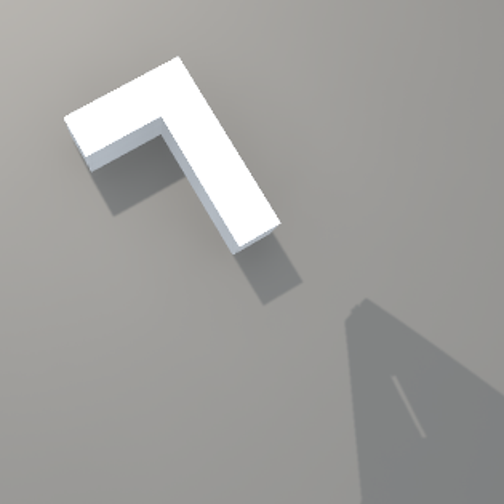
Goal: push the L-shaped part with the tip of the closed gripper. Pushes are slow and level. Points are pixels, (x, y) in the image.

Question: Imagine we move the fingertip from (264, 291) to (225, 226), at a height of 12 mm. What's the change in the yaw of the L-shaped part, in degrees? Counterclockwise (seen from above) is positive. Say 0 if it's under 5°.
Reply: 0
